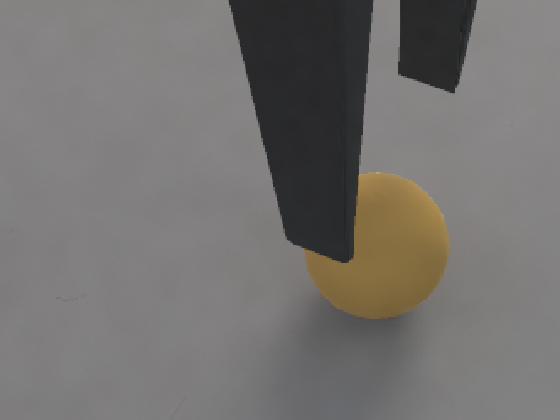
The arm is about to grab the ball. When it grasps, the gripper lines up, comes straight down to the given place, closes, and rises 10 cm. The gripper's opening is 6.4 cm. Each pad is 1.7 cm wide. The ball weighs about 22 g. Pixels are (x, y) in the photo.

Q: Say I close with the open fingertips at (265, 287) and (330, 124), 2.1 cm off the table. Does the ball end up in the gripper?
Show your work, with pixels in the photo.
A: Way in: clear.
The fingers overlap it by 1.1 cm from their tips.
They only catch its edge, so the first finger pushes it aside.
Answer: No.
